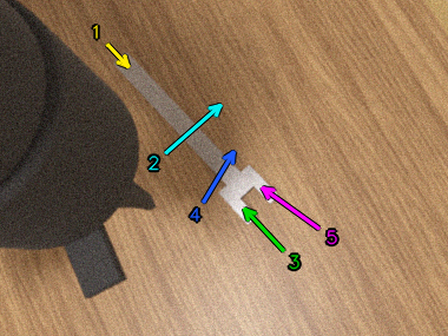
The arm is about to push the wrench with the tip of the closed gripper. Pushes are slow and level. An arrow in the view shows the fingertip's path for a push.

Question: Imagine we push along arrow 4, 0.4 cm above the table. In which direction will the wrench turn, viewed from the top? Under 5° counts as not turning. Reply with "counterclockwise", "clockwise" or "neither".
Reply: counterclockwise
